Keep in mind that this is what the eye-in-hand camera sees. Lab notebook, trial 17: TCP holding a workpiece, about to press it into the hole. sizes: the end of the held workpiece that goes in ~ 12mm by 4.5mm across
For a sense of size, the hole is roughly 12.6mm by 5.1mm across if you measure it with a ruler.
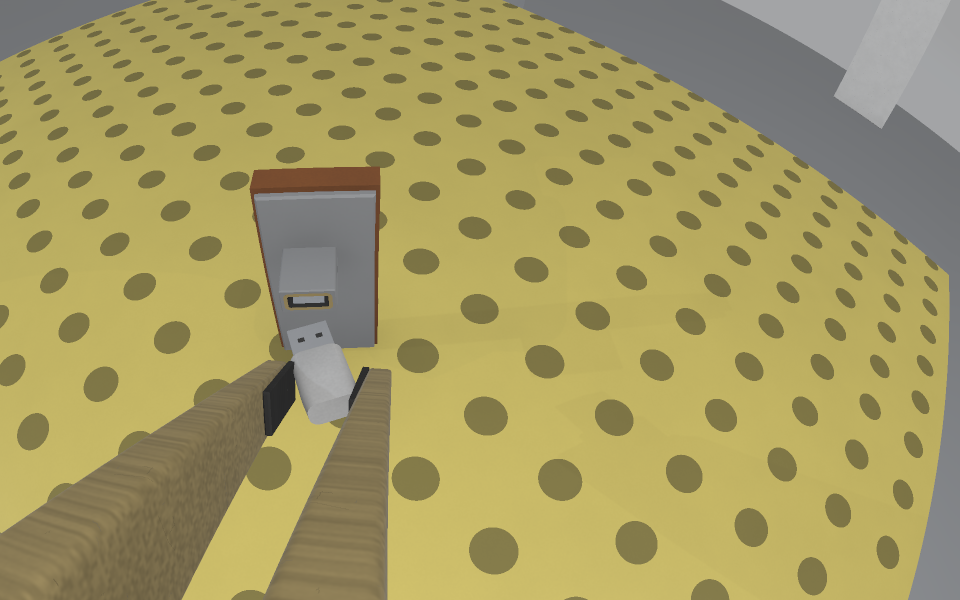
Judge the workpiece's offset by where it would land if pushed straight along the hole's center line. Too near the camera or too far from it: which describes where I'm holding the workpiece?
Too far from it.
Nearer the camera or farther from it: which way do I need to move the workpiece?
Nearer the camera.
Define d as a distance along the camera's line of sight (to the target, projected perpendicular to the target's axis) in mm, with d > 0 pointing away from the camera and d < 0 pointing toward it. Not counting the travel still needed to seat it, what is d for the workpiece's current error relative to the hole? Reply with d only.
1
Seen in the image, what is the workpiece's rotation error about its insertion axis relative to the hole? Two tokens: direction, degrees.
anticlockwise 3.4
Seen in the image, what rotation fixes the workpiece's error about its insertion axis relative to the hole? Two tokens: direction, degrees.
clockwise 3.4
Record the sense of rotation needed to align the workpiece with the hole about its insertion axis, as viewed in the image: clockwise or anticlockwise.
clockwise
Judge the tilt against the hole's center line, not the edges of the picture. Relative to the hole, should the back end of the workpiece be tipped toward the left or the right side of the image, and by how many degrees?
Toward the left side, 13.1 degrees
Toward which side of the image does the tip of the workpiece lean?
Left
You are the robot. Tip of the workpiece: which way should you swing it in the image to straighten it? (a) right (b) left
a
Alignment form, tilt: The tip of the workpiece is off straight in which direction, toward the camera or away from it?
The tip is off straight by 14.7° away from the camera.
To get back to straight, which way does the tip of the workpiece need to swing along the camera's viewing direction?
Toward the camera
